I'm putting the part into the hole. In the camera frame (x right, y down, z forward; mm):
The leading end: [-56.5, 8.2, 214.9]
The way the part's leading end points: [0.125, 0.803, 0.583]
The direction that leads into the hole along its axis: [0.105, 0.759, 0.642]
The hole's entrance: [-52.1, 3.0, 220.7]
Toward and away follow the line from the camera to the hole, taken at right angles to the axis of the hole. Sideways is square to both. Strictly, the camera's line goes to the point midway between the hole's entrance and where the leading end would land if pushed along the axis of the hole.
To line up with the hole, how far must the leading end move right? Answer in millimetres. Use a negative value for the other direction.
7.1
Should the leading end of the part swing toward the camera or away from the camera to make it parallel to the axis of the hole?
Away
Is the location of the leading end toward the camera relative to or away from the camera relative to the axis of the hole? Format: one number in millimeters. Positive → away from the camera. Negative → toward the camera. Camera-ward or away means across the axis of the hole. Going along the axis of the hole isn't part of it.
-5.4
